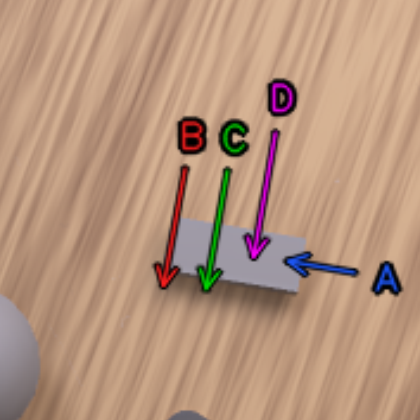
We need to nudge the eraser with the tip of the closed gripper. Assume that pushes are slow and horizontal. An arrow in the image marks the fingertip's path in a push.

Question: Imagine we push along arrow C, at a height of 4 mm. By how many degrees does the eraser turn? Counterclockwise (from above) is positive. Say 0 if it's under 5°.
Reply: 57
